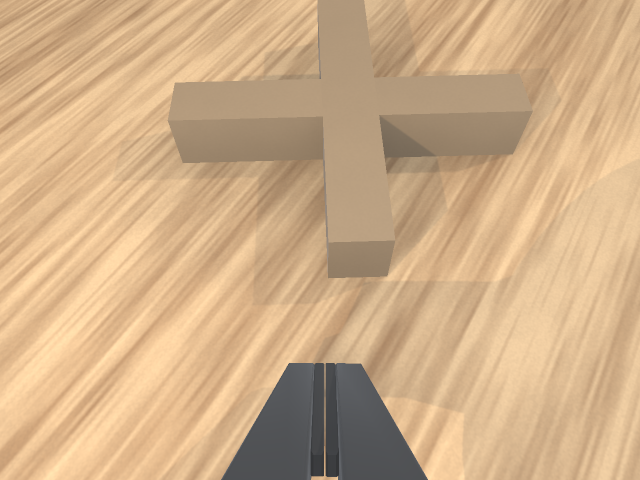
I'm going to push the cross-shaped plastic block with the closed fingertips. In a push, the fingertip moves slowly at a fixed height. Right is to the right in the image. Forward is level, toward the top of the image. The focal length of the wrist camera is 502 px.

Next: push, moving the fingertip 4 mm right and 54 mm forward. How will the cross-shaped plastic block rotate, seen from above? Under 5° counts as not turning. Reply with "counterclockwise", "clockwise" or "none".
none

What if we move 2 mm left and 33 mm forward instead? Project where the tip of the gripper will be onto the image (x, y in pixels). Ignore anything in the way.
(318, 254)

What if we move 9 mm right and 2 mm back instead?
(364, 380)
